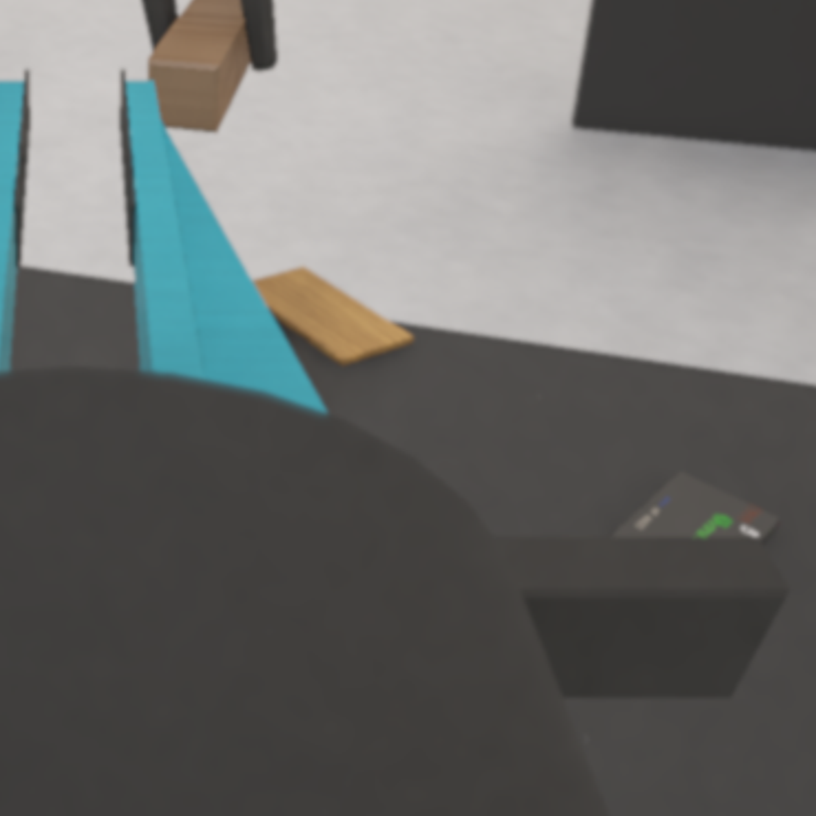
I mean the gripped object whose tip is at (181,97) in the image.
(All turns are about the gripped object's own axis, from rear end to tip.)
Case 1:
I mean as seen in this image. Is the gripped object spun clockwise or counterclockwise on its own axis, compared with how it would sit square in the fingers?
clockwise
